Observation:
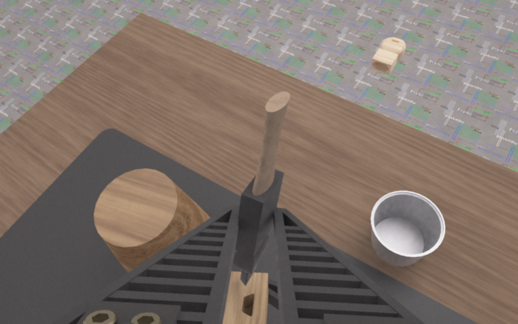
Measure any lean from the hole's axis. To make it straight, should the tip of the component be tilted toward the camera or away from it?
The tip should be tilted 6° toward the camera.

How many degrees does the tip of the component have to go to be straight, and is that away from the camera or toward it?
6°, toward the camera

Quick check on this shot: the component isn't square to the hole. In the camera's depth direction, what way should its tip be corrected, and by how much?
Toward the camera, 6°

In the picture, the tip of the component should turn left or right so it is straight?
right

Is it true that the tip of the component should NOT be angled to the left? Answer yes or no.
yes

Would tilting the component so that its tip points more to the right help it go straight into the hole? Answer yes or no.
yes

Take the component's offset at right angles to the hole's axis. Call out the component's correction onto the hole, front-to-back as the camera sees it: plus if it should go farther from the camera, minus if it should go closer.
-9.3 mm

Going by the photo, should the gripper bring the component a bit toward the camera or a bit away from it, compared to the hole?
A bit toward the camera, 9.3 mm.

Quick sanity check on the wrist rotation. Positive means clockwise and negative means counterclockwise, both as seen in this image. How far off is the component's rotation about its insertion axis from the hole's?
20°

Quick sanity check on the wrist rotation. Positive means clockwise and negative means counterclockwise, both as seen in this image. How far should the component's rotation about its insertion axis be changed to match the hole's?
-20°
